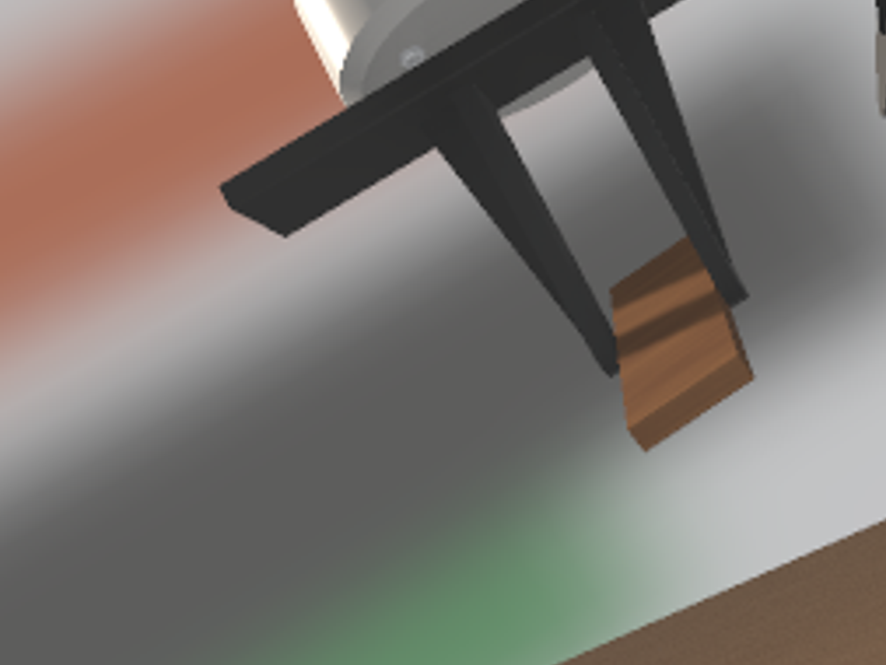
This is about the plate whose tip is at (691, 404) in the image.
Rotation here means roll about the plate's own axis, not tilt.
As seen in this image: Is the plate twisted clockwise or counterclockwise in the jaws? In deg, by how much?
counterclockwise, 4°
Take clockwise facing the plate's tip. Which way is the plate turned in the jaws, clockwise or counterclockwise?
counterclockwise
